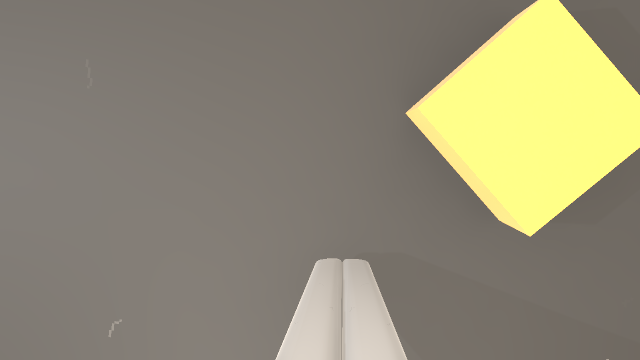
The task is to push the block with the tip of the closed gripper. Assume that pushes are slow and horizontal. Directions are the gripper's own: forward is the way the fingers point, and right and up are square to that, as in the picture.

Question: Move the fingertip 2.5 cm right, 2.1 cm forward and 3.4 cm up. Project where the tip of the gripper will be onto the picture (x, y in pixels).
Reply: (438, 113)

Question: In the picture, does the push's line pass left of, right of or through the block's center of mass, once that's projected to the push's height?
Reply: Left of it

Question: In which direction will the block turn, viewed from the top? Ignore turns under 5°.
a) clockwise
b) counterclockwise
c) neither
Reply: a
